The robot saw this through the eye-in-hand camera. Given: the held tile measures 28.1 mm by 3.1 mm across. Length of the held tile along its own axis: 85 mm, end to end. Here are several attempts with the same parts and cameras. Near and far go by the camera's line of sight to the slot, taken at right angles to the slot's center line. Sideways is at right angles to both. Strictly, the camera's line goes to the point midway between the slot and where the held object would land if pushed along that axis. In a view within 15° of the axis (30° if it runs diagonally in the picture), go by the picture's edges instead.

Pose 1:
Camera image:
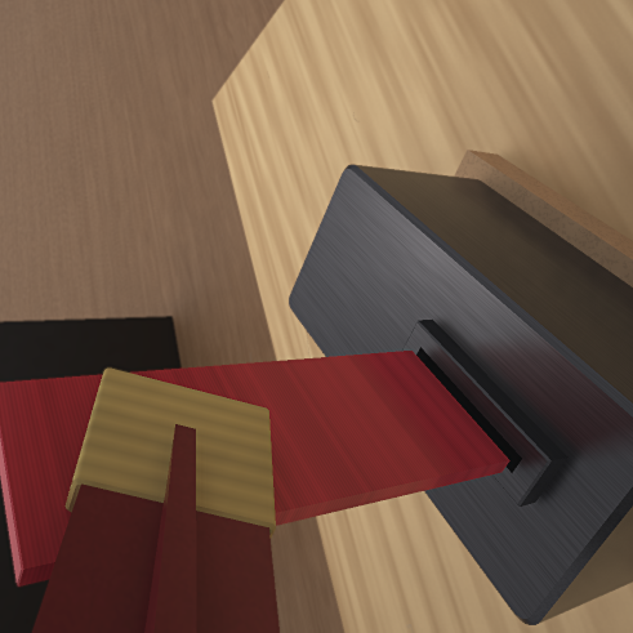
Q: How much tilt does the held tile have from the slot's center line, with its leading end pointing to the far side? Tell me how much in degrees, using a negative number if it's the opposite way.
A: 0

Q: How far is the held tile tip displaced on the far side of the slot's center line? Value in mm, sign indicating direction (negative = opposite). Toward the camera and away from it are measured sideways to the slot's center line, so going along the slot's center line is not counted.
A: 0

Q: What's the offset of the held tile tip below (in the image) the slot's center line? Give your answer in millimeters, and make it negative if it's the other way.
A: 0

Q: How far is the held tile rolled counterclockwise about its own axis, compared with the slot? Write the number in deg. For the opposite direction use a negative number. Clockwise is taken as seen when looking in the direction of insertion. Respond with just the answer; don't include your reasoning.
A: 0

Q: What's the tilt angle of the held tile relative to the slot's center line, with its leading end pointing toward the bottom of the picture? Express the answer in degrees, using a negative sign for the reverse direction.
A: 0

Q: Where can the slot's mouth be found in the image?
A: (462, 405)

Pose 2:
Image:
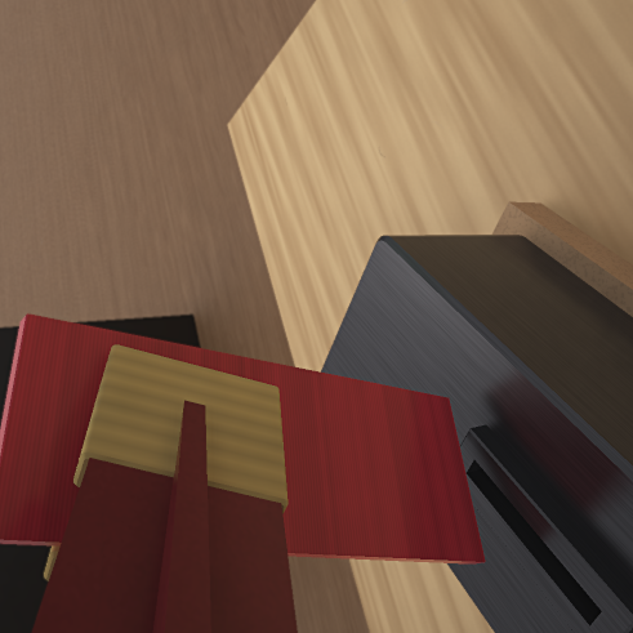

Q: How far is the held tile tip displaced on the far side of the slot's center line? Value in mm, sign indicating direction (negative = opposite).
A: 5

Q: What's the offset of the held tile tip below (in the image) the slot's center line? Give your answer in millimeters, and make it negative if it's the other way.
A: -12

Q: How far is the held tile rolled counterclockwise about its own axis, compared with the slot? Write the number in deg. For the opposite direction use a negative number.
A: -28

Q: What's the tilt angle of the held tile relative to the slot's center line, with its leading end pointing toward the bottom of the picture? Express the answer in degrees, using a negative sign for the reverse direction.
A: 13

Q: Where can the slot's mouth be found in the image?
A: (526, 535)

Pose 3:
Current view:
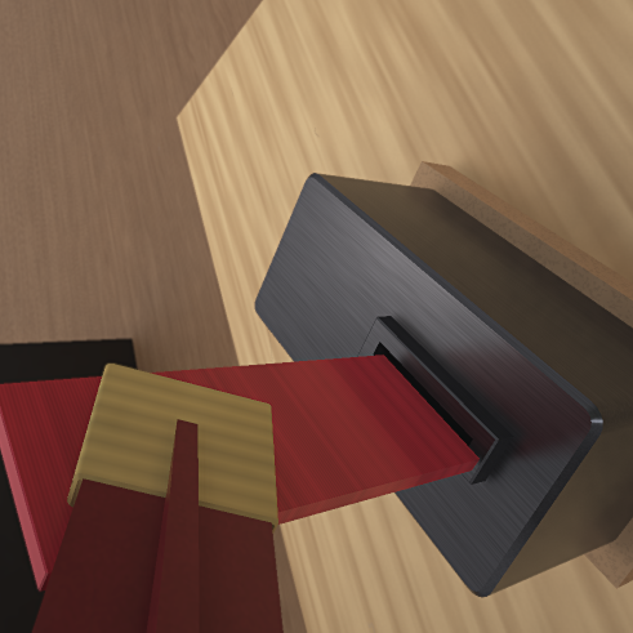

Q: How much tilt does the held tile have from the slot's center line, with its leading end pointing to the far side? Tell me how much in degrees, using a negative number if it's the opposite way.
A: 4

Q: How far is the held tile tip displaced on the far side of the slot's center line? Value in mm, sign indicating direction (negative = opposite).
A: -3

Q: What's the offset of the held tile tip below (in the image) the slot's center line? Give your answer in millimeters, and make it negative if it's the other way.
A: 3

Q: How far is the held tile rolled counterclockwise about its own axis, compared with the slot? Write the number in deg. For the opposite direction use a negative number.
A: -2

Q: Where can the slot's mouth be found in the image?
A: (418, 393)

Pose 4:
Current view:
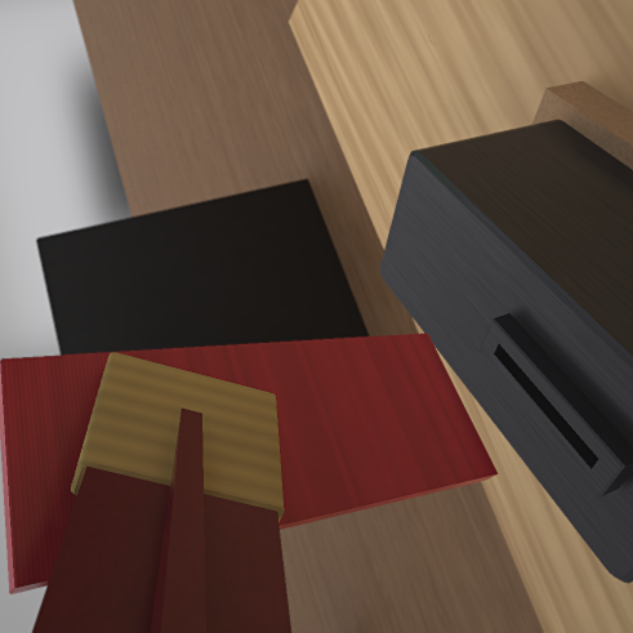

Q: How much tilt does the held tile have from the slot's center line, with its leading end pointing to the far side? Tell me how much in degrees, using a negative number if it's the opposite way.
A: 18

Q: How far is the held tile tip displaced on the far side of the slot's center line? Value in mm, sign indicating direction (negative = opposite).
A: -6

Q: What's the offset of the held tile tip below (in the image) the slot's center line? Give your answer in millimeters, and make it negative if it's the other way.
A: -6

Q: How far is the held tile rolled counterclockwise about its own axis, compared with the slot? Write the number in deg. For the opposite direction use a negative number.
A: -14

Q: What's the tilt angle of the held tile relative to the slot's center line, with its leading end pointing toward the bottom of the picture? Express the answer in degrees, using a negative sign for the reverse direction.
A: 8

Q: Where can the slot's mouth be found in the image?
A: (541, 401)

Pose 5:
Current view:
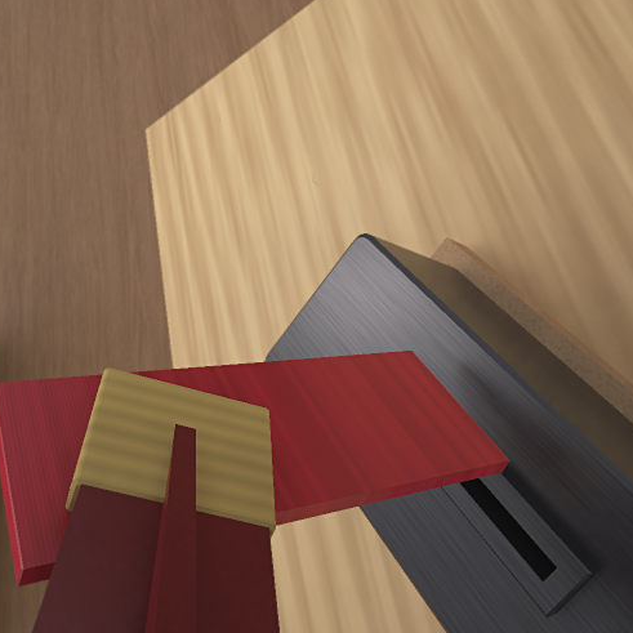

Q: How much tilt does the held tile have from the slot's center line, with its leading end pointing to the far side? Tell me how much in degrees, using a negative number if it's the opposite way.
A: -17

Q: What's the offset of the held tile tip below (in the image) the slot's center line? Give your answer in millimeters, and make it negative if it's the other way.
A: -18

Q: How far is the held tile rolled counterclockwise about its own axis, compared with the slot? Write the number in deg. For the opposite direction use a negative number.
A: 2

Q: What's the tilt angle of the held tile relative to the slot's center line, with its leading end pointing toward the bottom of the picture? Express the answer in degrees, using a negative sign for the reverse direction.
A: -6

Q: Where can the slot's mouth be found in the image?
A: (488, 503)

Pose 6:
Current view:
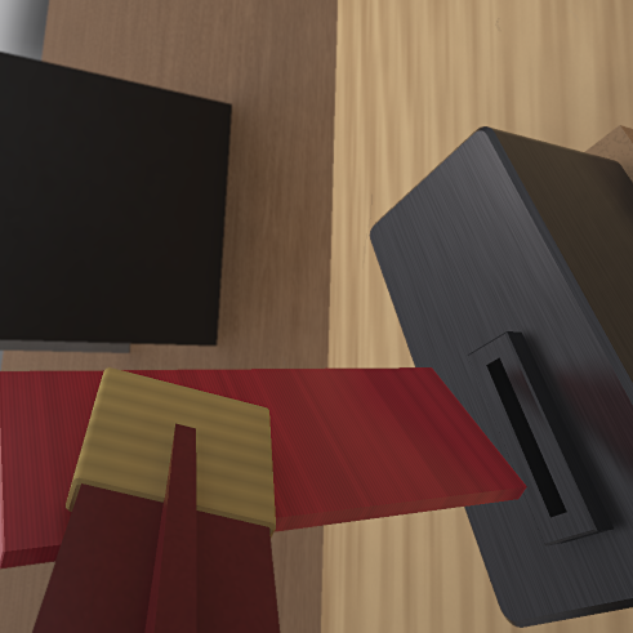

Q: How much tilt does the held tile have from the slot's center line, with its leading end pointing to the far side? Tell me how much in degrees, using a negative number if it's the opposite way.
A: -3

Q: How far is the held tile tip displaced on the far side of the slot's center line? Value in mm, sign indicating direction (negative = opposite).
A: 2

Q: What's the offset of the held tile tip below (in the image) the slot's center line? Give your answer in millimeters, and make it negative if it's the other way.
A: -1

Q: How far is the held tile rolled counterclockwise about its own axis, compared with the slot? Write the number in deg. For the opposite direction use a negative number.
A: 24

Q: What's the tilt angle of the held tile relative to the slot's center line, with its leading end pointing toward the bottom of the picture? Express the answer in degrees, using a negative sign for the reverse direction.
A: -1

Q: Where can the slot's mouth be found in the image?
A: (523, 432)

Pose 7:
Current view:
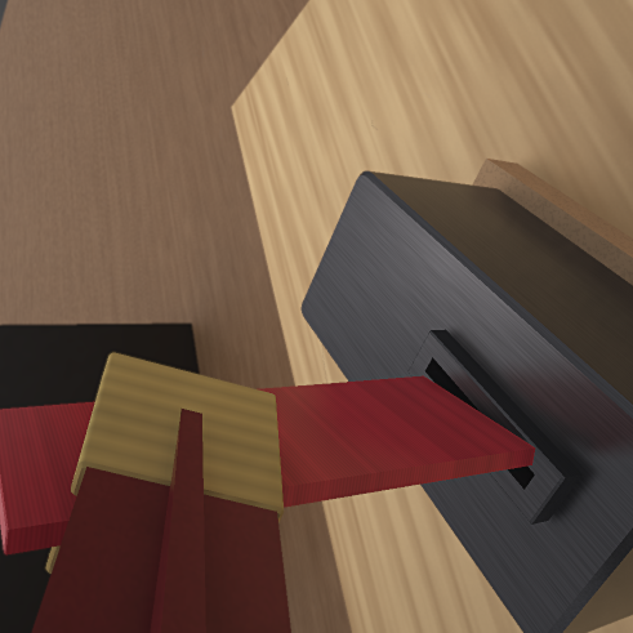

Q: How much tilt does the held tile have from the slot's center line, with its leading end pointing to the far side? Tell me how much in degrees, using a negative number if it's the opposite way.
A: -4

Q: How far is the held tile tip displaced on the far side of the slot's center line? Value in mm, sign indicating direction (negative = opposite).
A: -2

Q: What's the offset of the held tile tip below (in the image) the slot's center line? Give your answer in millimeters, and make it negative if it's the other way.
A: 0

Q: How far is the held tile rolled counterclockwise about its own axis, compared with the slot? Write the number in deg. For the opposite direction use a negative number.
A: 20

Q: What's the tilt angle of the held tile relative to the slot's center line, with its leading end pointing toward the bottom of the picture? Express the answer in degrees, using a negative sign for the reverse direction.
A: 0

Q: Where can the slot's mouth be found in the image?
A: (474, 417)

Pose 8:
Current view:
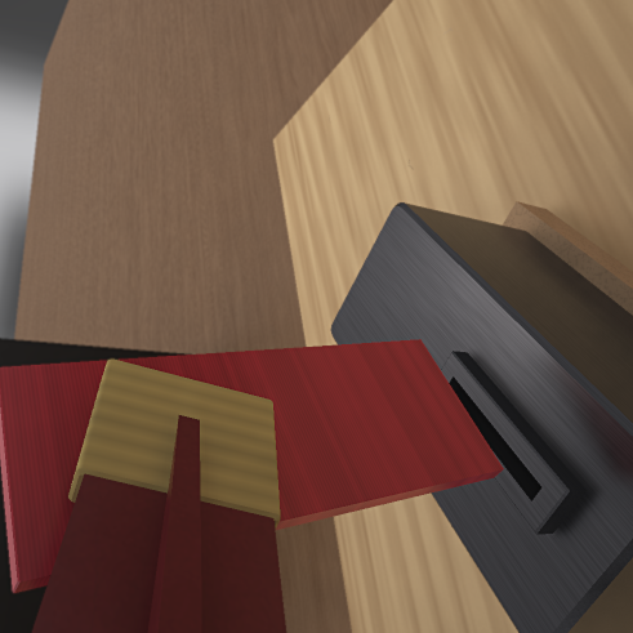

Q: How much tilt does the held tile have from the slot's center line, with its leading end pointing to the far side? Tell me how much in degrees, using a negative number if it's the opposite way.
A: 3

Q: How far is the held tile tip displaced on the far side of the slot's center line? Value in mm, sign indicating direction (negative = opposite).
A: -5

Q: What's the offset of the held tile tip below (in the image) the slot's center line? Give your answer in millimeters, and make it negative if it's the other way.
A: -5

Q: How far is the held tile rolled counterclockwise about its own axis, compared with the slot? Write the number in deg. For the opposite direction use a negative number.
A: -12

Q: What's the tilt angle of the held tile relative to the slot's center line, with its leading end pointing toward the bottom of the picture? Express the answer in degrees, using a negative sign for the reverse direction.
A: -8

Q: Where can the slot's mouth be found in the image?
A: (489, 433)
